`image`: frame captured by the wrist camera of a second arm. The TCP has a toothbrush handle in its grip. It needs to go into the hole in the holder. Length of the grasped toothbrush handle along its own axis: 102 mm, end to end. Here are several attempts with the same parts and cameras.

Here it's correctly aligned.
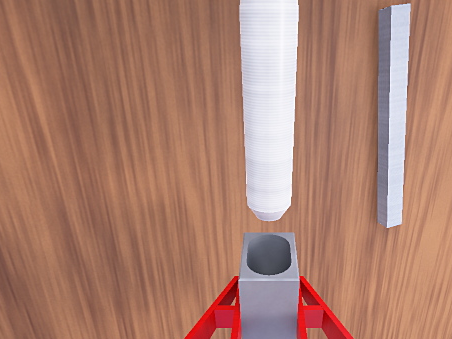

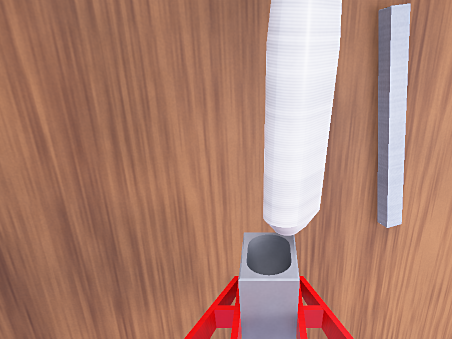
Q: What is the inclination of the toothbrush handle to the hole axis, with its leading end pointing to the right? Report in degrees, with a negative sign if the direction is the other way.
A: -1.6

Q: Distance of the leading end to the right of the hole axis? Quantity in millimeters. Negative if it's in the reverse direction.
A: 5

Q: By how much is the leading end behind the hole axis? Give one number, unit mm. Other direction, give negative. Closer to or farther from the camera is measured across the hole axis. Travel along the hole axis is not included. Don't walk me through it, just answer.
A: 1

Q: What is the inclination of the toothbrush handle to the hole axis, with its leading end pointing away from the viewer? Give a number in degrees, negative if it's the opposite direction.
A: -0.1

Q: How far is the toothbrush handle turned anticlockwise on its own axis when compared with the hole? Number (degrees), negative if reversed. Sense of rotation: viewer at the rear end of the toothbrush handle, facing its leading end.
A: -37.6

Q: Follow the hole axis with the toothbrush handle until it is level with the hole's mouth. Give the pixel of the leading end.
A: (289, 251)

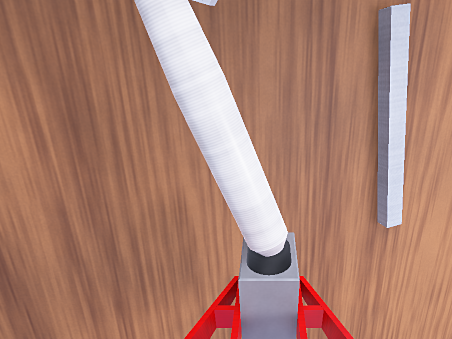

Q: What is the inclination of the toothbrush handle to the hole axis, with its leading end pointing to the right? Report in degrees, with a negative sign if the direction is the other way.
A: 20.6

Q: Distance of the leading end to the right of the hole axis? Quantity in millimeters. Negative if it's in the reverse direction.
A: 0

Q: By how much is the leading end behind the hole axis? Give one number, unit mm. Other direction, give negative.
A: -2

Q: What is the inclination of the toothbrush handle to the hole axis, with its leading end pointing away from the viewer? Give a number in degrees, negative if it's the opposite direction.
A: -0.2

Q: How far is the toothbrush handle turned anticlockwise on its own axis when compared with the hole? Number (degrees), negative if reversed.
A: 12.3

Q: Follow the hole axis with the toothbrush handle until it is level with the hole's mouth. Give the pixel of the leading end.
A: (270, 257)

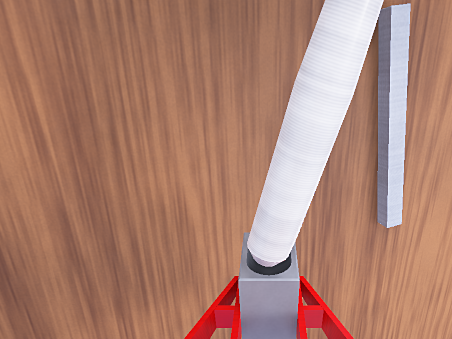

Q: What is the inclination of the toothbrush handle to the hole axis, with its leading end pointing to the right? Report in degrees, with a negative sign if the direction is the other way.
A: -15.4

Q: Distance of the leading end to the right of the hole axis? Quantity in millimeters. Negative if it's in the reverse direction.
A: 0

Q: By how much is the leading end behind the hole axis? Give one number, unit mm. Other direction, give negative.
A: -5

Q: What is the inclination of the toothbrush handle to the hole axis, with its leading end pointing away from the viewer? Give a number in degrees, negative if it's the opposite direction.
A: 1.8

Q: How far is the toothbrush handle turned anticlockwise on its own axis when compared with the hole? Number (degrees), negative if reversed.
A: -17.6

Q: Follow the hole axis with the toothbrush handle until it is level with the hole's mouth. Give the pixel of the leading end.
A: (267, 264)

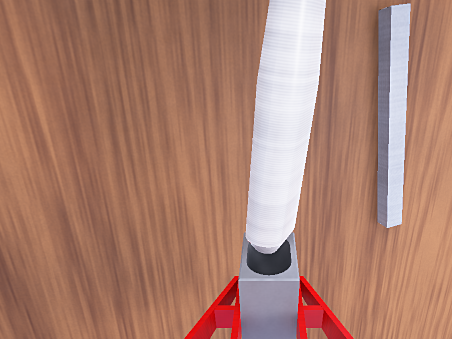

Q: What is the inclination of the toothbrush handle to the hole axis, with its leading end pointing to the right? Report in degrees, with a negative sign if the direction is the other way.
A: -5.8

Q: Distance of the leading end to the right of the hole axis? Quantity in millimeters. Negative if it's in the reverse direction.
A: 0

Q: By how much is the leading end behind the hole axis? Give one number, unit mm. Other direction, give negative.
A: 2

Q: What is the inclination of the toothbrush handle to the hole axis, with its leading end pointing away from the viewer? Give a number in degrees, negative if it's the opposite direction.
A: -0.4

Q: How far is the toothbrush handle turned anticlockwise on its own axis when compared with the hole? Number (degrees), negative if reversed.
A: -24.1

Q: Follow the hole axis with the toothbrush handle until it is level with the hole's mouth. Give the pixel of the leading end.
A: (269, 248)

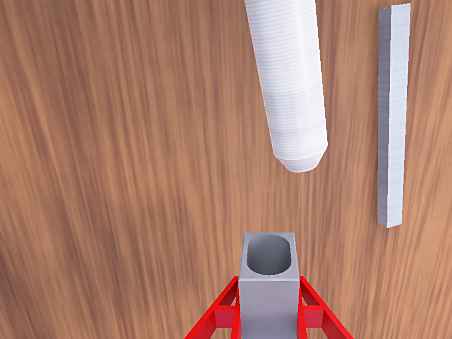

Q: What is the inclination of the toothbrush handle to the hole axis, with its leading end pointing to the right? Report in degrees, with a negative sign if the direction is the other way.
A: 10.5

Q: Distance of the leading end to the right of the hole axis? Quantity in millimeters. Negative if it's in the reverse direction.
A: 7

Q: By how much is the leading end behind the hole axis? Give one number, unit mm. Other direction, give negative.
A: -7

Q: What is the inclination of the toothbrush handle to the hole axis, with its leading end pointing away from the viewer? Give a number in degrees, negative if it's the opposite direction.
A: 4.4

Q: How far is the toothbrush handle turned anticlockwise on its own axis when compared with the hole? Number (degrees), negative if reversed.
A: -0.4

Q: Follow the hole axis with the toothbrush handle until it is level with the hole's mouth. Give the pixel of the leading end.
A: (295, 270)
